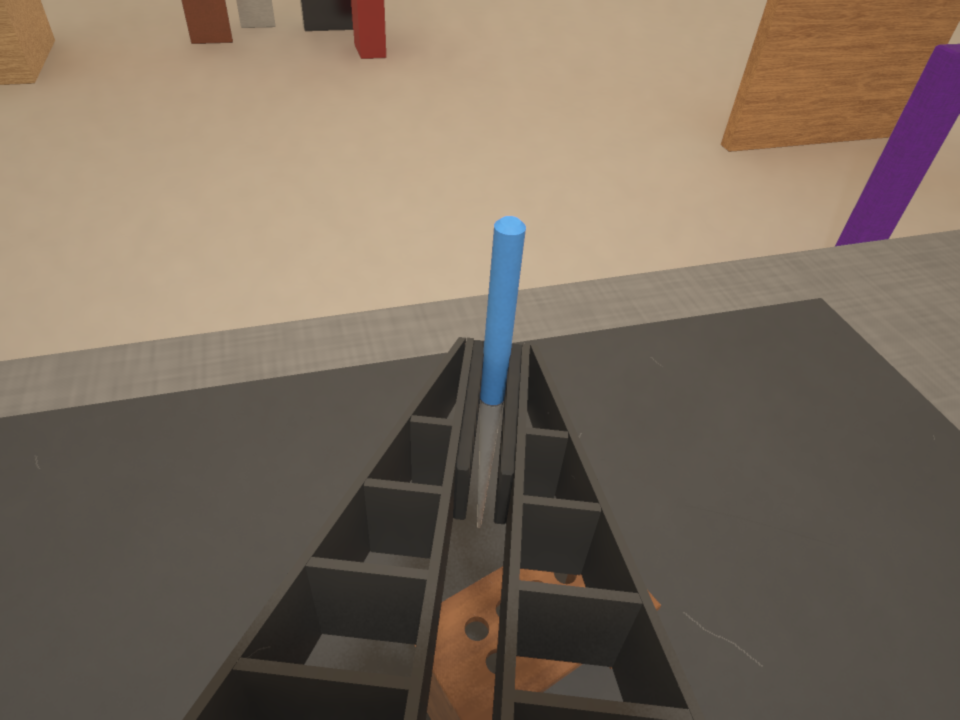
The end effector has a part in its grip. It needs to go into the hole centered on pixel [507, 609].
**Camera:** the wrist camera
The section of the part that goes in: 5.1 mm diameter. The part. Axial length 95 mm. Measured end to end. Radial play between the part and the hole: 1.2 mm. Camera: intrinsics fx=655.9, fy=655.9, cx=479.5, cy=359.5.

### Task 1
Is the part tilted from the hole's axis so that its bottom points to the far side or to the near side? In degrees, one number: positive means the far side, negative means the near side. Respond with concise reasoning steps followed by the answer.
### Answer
If it were straight, the part would be seen about 33° from end-on
It's seen about 33° from end-on
Its rear end leans 33 - 33 = 0°
Answer: 0

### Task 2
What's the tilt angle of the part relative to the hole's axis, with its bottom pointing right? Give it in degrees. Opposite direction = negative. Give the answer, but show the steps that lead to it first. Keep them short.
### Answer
Bottom at (478, 526)
50 mm back along its center line: (492, 400)
If it were straight, that would be at (492, 400)
The difference has a component of 0.0 px left
At about 4.54 px/mm, that's 0.0 / 4.54 = 0.0 mm
Its rear end leans asin(0.0 / 50) = 0° that way
Answer: 0
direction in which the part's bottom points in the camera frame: [-0.06, 0.73, 0.68]
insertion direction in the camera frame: [-0.06, 0.73, 0.68]
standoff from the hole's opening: 37.4 mm
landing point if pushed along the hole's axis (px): (472, 593)
